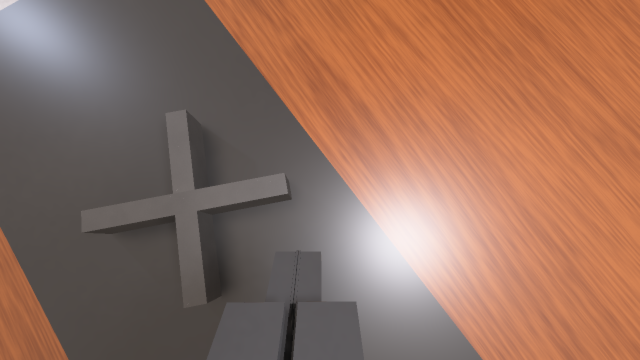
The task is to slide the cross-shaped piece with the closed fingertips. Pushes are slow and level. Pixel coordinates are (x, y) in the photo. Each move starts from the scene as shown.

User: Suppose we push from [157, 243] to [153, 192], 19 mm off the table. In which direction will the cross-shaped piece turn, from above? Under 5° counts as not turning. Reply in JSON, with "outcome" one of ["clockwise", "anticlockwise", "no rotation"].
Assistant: {"outcome": "clockwise"}

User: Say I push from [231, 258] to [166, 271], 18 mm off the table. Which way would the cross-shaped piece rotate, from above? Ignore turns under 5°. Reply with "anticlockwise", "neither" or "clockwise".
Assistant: clockwise

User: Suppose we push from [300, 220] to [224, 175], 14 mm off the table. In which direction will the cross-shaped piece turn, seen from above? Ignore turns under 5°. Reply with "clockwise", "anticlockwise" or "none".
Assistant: anticlockwise

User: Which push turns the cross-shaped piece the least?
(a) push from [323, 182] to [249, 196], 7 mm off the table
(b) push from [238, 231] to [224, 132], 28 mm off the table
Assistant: (a)

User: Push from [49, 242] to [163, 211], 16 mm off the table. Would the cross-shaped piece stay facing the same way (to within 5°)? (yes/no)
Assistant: yes

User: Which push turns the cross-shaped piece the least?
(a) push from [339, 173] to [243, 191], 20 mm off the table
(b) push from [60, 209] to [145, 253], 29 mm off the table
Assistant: (a)

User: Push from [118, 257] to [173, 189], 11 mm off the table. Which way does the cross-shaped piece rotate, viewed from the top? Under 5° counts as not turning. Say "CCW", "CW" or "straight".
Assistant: CW

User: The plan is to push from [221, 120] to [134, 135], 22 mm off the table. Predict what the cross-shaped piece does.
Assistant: It slides, and turns counterclockwise by about 35° (seen from above).

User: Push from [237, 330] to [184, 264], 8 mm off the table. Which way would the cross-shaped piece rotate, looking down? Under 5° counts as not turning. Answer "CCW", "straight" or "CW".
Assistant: CW

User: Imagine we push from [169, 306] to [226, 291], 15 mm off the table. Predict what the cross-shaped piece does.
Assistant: It slides, and turns counterclockwise by about 20° (seen from above).
